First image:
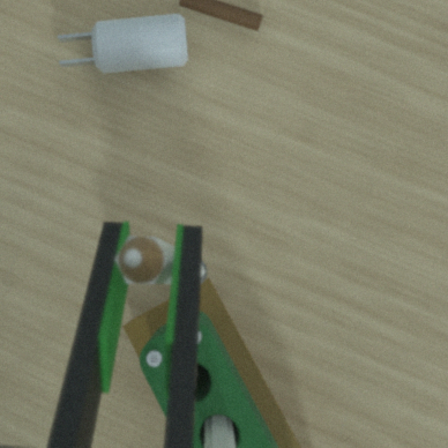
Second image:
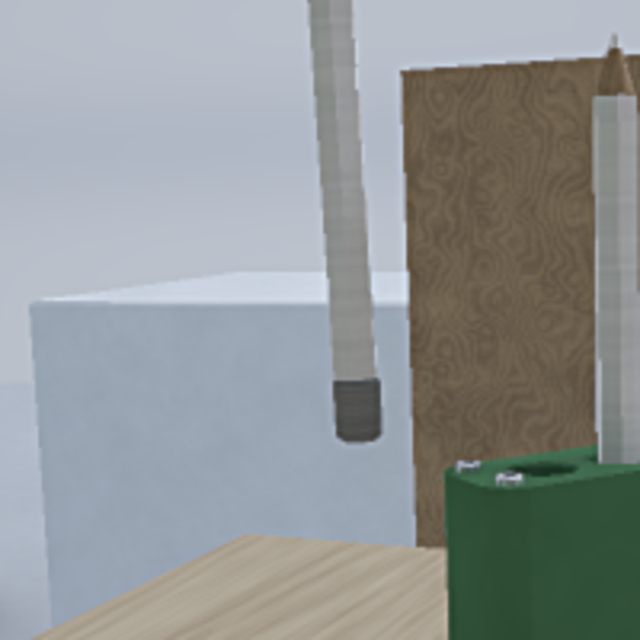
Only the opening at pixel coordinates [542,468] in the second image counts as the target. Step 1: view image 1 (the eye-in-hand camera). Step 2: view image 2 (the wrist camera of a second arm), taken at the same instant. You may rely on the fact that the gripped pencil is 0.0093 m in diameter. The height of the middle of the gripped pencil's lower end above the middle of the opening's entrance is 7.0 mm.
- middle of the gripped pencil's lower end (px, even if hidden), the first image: x=193, y=271
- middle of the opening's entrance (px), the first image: x=191, y=382
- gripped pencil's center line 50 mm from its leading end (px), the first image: x=177, y=268
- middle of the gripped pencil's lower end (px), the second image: x=359, y=438
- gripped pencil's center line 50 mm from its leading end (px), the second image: x=342, y=181
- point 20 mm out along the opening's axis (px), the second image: x=540, y=367
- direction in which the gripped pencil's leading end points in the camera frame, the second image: [0.06, 0.98, 0.20]
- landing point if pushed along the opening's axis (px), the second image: x=361, y=473
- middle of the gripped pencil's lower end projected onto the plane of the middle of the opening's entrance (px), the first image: x=193, y=271
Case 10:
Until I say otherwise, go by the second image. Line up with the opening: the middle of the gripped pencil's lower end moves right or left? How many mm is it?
right, 35.6 mm
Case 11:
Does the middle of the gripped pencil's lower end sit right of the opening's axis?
no
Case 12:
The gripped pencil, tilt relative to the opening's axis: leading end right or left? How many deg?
right, 1 deg
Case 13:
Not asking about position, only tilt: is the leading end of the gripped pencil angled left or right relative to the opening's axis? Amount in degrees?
right, 1 deg
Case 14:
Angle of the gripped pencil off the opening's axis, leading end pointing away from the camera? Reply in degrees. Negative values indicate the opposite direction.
3
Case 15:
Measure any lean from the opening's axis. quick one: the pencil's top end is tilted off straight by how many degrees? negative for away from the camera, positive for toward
+3°
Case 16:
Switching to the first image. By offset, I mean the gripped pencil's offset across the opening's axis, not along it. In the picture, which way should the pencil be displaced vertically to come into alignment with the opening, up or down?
Down
